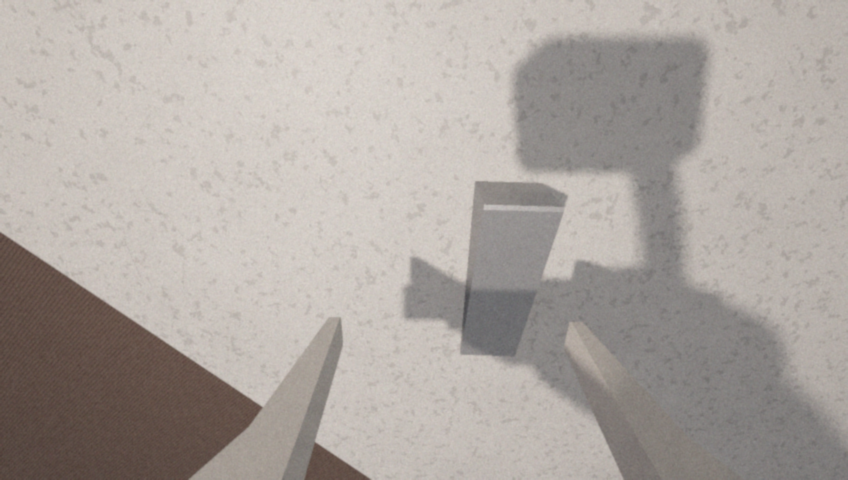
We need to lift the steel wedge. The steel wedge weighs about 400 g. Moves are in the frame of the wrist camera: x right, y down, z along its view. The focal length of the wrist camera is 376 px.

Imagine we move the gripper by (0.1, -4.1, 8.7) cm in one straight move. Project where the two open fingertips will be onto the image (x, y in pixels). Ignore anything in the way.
(378, 216) and (508, 218)

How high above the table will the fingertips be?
-2.8 cm

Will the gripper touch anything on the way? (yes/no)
yes
